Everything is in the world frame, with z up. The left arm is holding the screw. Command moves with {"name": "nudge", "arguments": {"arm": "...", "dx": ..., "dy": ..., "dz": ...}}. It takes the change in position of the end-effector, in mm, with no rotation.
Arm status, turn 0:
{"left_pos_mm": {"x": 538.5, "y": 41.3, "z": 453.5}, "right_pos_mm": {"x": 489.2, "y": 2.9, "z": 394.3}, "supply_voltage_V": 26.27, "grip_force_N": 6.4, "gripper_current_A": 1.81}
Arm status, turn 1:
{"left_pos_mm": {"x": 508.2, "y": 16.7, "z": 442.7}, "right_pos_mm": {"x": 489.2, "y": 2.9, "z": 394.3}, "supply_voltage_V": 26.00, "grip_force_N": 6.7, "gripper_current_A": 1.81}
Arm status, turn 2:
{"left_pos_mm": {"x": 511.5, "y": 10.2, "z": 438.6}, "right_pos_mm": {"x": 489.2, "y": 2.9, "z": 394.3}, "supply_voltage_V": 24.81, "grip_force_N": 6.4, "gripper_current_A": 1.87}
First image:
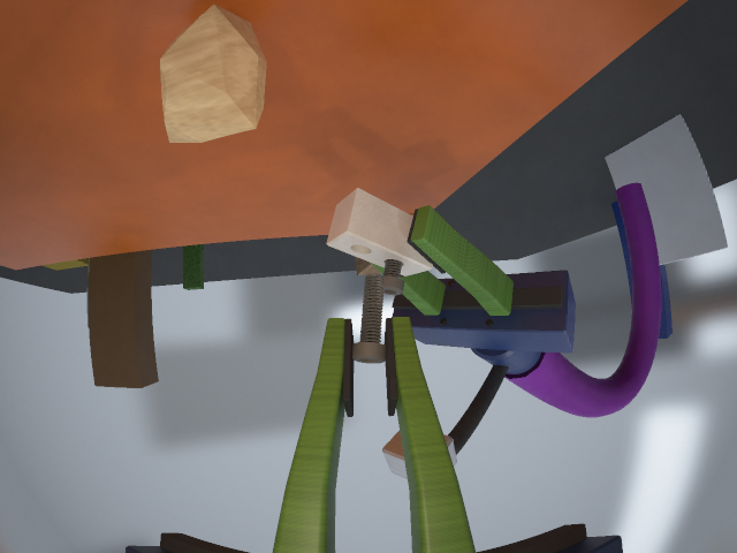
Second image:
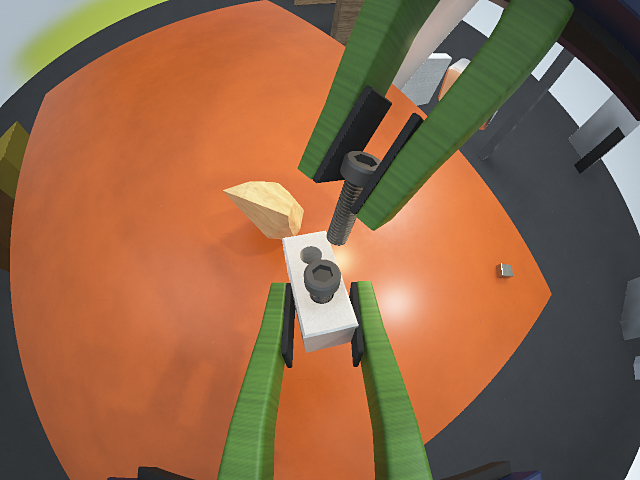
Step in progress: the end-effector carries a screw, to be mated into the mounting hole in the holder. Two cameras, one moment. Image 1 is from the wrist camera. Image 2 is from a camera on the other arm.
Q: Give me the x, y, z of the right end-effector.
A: {"x": 489.2, "y": 2.9, "z": 394.3}
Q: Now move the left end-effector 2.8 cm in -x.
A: {"name": "nudge", "arguments": {"arm": "left", "dx": -28.0, "dy": 0.0, "dz": 0.0}}
